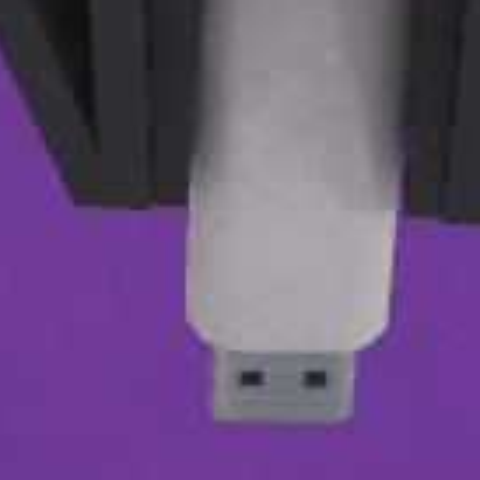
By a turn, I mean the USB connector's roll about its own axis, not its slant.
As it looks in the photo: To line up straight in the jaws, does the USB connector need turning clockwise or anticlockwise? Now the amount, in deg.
clockwise, 5°

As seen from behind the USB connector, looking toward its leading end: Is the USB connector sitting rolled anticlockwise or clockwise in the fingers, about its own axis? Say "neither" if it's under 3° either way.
anticlockwise
